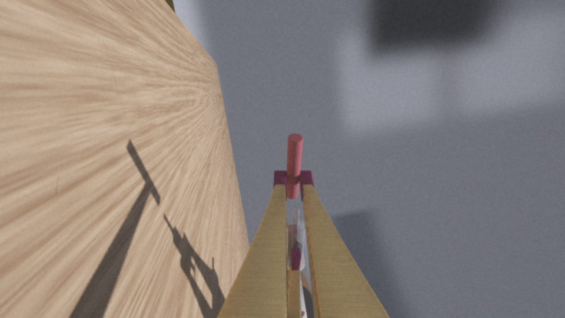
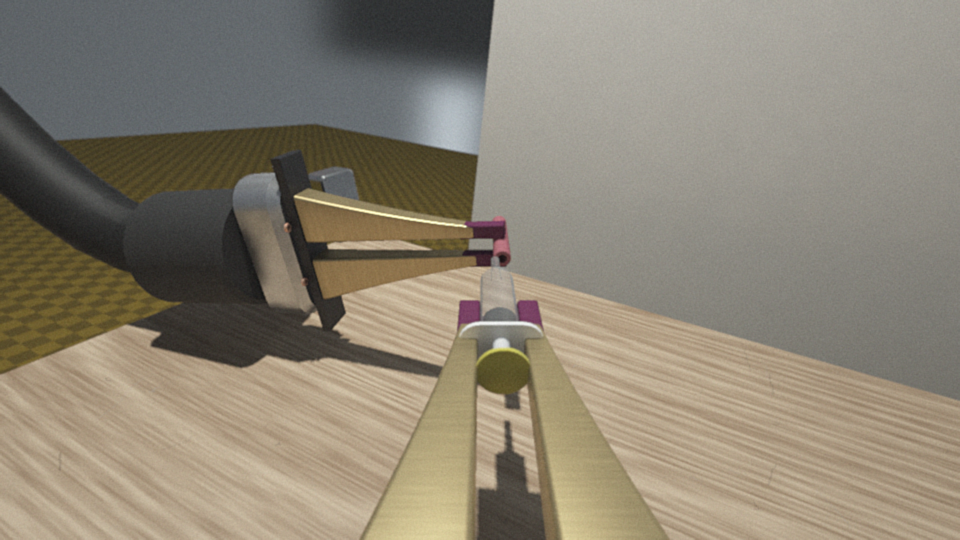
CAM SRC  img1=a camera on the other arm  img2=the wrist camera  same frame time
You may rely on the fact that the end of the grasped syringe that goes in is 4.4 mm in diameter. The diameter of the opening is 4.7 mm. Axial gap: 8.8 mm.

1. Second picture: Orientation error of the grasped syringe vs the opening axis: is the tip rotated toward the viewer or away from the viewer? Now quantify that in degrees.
1° away
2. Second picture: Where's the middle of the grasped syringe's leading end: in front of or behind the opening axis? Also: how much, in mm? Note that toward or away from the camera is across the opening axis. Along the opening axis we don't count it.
4.2 mm in front
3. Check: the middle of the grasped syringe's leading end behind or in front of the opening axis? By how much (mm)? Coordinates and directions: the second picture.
4.2 mm in front
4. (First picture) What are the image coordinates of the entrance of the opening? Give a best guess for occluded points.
(291, 194)
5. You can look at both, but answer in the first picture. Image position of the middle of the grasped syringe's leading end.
(297, 206)
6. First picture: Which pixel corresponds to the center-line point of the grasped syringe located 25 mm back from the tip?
(296, 227)
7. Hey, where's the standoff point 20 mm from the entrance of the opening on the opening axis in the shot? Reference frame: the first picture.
(290, 212)
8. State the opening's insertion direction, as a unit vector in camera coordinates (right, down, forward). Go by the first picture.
[0.02, -0.76, -0.65]
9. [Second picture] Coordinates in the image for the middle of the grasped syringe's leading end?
(494, 259)
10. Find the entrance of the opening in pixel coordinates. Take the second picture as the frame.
(502, 258)
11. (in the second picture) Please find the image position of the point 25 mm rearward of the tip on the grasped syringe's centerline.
(496, 283)
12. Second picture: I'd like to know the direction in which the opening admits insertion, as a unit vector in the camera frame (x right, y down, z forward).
[0.00, -0.46, 0.89]
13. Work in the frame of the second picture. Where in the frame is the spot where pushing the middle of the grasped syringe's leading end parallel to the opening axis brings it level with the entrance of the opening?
(494, 251)
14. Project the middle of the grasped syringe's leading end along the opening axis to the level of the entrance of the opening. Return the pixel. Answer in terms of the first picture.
(297, 198)
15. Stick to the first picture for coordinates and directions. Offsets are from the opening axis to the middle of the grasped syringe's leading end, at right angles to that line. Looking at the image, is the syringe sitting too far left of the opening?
No
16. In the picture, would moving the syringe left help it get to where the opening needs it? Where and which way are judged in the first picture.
Yes
